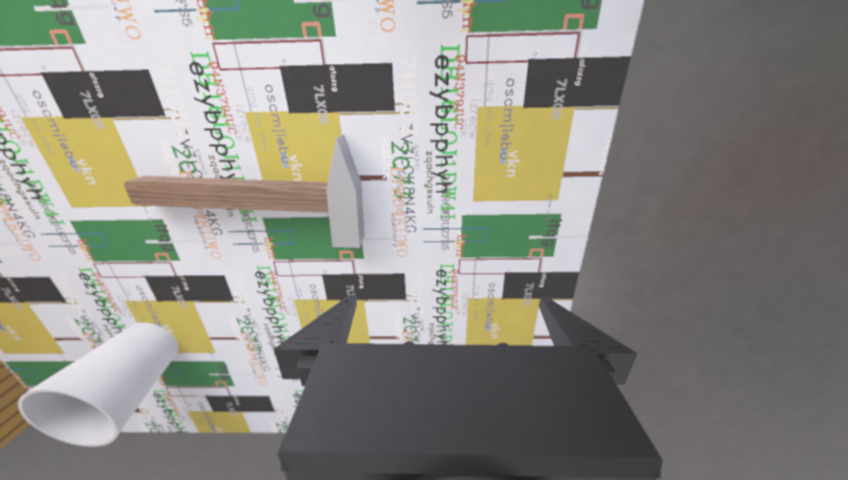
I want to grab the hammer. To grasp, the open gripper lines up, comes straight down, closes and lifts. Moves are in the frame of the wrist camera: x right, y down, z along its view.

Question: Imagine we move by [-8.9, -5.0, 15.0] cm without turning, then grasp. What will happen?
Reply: It's held firmly, and lifts cleanly.
